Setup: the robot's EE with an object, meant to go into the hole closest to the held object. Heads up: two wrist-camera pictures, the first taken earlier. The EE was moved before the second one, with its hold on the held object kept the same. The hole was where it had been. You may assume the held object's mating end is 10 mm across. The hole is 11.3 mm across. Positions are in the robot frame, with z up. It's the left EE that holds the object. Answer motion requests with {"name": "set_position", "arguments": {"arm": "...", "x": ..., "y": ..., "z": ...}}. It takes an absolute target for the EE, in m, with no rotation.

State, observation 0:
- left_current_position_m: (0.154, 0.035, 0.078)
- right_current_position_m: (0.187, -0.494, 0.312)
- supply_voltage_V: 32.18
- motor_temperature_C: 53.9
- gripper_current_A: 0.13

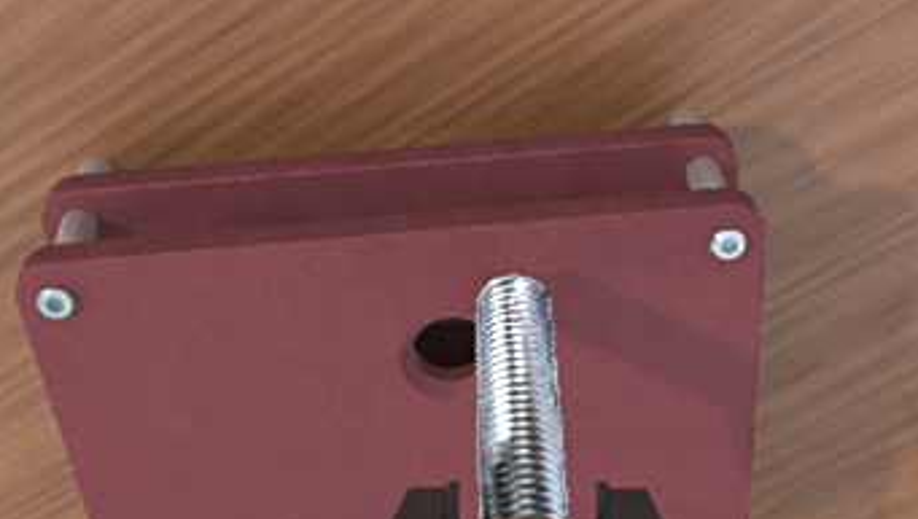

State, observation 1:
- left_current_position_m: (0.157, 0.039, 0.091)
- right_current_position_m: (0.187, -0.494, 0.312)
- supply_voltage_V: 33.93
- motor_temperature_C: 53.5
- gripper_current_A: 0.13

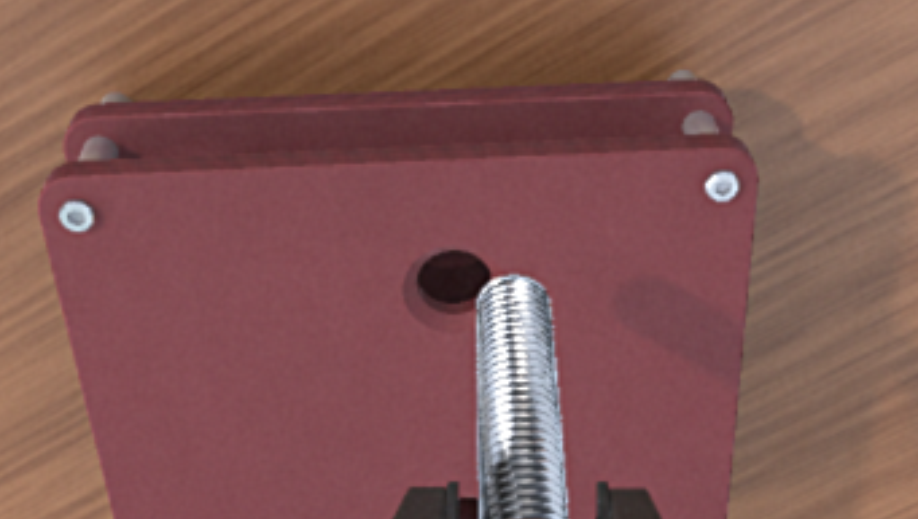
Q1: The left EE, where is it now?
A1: (0.157, 0.039, 0.091)
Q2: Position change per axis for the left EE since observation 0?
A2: (0.003, 0.004, 0.013)
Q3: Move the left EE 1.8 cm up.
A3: {"name": "set_position", "arguments": {"arm": "left", "x": 0.157, "y": 0.039, "z": 0.109}}
